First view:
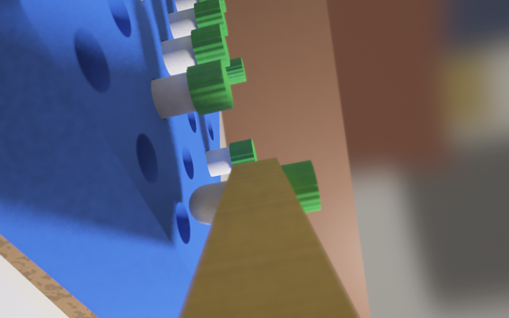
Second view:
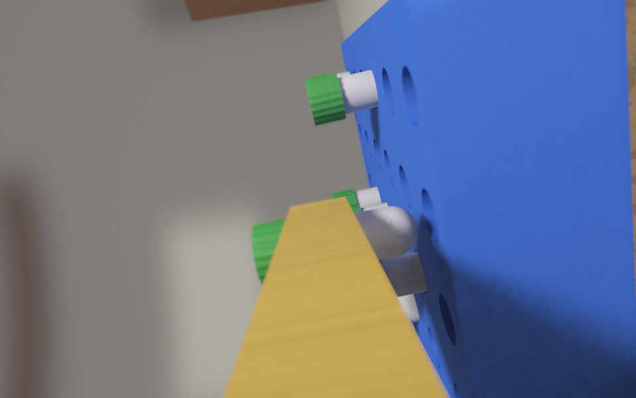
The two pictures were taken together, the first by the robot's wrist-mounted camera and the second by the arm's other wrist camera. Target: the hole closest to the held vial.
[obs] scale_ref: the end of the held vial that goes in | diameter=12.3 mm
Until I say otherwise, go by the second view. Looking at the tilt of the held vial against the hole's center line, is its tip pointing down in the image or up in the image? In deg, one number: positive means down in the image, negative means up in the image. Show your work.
Tip at [416, 226]
30 mm back along its center line: [294, 249]
If it were straight, that would be at [295, 253]
The difference has a component of 4.4 px up in the image
At about 4.13 px/mm, that's 4.4 / 4.13 = 1.1 mm
Its back end leans asin(1.1 / 30) = 2° that way, so its tip points down in the image
Final answer: 2

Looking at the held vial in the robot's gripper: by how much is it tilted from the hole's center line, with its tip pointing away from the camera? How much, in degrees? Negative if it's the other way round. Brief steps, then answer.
If it were straight, the held vial would be seen about 81° from end-on
It's seen about 81° from end-on
Its back end leans 81 - 81 = 0°
Final answer: 0

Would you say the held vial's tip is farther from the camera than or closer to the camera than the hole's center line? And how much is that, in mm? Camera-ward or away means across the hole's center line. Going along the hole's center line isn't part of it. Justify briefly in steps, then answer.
The second view: tip at [416, 226], hole at [429, 215]
The first view: tip at [189, 207], hole at [183, 222]
Let g be the gap along the axis, d the offset away from the second view's camera, and s the offset downward in the second view
s ≈ 1.9 mm
In the second view it looks 3.5 mm out along the axis: 0.98 g + 0.19 d = 3.5
In the first view it looks -4.1 mm across the axis (down is positive): -0.95 d - 0.32 s = -4.1
Solving: g = 2.9 mm, d = 3.7 mm
Final answer: Farther, 3.7 mm
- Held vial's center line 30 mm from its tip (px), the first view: [286, 190]
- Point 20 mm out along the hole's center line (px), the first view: [247, 210]
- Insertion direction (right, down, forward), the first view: [-0.98, 0.20, 0.08]
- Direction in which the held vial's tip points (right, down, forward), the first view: [-0.98, 0.18, 0.05]
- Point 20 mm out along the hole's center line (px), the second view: [345, 234]
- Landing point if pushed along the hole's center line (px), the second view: [428, 224]
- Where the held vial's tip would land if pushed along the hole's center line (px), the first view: [180, 209]
